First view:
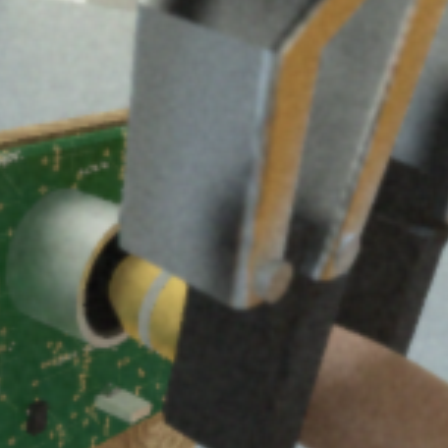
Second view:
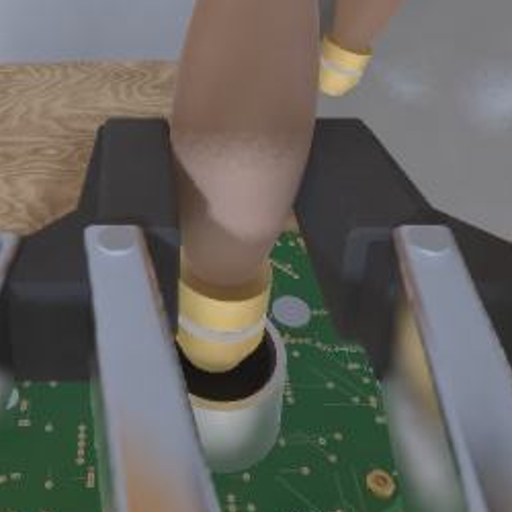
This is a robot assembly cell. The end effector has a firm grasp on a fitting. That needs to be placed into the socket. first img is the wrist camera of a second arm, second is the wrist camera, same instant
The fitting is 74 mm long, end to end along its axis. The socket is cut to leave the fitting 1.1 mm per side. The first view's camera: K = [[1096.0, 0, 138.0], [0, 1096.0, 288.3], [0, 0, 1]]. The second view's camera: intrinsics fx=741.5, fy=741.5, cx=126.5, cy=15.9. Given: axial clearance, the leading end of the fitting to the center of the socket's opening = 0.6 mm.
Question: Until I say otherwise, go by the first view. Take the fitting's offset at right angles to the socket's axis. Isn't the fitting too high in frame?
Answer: Yes

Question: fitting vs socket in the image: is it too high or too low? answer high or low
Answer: high

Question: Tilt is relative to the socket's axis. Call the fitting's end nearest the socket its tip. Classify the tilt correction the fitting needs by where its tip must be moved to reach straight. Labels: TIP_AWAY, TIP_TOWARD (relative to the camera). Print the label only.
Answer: TIP_TOWARD

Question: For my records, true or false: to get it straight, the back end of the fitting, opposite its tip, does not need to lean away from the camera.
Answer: False

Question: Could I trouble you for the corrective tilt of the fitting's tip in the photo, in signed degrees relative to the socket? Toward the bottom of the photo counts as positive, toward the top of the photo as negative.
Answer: +5°

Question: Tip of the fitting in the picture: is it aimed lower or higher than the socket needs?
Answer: higher
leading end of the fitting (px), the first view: (130, 280)
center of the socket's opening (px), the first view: (123, 281)
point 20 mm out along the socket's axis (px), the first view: (225, 323)
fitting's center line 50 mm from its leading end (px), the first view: (397, 425)
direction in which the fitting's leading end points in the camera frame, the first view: [-0.72, -0.39, 0.57]
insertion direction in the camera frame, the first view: [-0.78, -0.32, 0.54]
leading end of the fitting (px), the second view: (212, 348)
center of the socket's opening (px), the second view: (218, 349)
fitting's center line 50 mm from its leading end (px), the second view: (247, 80)
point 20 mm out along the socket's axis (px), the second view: (222, 259)
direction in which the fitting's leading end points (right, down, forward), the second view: [-0.05, 0.92, 0.38]
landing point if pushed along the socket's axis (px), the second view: (212, 350)
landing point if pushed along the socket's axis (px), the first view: (127, 279)
